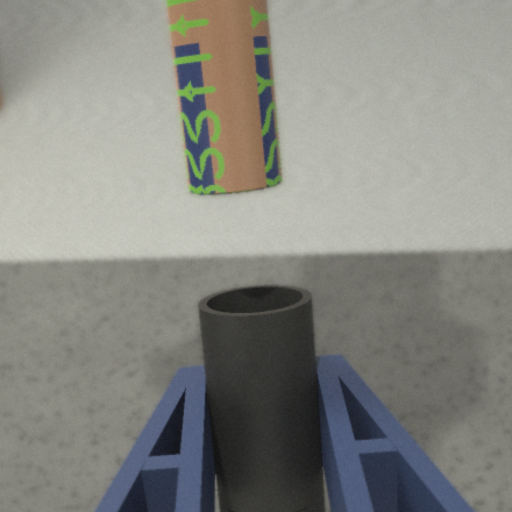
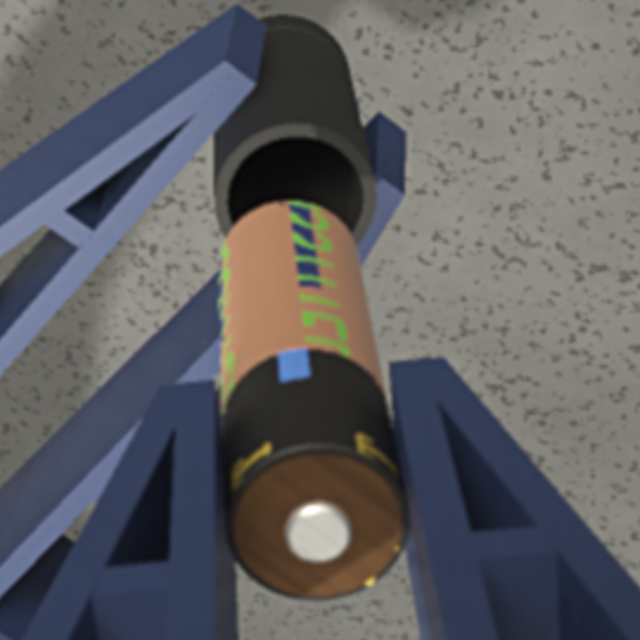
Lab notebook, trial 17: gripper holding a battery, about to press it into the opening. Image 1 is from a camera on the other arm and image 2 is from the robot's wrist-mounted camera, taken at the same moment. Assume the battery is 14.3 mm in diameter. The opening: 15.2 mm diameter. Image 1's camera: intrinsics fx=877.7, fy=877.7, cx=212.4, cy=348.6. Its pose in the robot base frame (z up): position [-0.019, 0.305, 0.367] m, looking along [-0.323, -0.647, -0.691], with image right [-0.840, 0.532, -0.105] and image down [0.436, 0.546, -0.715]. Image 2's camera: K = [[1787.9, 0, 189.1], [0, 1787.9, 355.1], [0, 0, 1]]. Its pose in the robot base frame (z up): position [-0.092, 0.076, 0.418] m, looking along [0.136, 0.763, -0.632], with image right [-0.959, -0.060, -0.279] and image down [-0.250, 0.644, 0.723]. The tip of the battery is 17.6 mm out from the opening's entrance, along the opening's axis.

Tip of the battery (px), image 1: (235, 188)
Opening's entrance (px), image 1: (254, 299)
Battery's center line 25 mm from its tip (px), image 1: (217, 11)
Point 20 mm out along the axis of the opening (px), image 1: (243, 170)
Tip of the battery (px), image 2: (288, 265)
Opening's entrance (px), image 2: (295, 200)
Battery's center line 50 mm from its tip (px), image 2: (317, 527)
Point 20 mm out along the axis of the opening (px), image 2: (304, 278)
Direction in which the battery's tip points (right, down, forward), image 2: [0.00, -0.45, 0.89]
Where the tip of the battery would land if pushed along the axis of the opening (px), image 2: (281, 197)
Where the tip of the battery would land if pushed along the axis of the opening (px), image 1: (245, 301)
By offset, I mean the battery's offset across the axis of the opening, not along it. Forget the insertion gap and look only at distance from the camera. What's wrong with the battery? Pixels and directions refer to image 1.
Too close to the camera.
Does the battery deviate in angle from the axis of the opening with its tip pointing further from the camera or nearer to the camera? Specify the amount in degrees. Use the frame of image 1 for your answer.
Nearer, 1 degree
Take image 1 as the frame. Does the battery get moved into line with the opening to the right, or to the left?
right
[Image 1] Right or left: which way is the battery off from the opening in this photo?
It's off to the left.
